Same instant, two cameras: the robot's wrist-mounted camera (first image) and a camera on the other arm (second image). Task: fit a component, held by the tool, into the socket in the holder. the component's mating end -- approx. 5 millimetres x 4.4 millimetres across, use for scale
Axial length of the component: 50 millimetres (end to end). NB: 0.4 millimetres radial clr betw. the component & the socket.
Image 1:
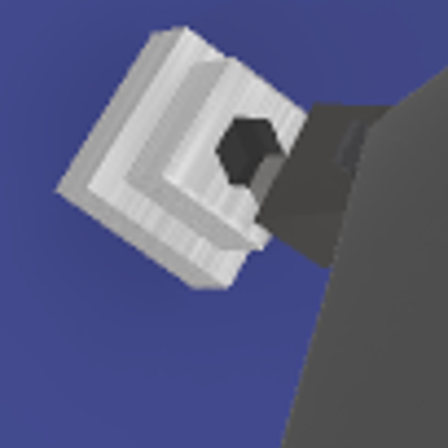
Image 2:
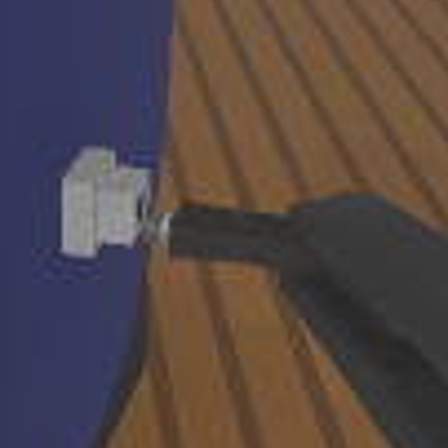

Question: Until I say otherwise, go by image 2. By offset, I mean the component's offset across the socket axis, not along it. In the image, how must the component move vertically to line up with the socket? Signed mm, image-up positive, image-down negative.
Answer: +3 mm
